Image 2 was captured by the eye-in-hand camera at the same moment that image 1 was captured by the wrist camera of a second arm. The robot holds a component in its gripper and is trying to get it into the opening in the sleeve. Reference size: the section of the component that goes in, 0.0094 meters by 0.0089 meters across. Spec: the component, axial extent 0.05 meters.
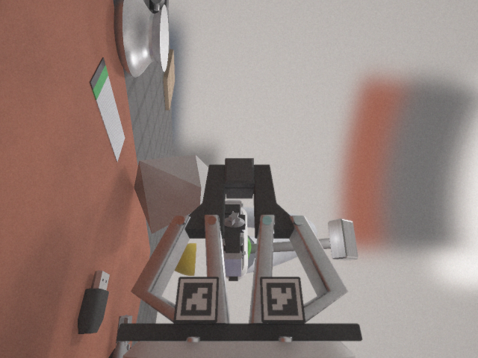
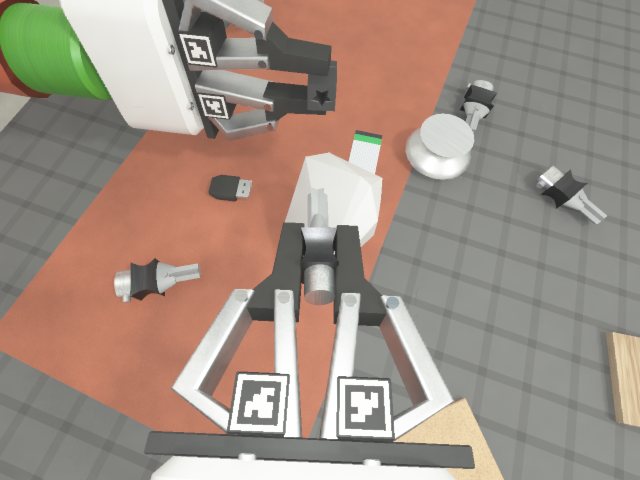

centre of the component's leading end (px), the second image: [317, 192]
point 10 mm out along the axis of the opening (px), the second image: [320, 109]
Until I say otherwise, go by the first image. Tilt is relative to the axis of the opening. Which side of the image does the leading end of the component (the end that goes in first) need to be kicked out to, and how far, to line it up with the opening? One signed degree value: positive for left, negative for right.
3°
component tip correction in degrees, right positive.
-3
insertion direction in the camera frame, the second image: [0.04, -0.85, 0.53]
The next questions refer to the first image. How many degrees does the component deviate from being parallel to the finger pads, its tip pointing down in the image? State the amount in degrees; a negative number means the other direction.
4
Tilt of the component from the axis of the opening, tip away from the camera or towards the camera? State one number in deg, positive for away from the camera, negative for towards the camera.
-4
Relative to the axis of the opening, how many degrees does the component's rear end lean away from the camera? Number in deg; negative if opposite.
4
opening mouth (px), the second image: [321, 98]
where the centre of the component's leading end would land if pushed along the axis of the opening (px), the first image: [232, 186]
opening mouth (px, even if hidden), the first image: [239, 187]
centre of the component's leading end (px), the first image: [234, 215]
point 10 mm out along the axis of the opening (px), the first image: [239, 193]
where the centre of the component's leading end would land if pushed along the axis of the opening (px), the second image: [322, 105]
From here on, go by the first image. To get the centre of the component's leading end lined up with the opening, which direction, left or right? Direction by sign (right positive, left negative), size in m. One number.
0.0044
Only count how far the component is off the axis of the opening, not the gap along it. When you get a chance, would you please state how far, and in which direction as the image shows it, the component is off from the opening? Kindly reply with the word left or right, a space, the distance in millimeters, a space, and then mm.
left 4.4 mm
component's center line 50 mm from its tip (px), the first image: [232, 227]
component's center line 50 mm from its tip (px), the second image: [319, 296]
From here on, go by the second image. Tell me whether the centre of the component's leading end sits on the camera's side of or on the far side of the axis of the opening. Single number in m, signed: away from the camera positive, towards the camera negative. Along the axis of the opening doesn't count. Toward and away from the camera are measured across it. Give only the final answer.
0.0044
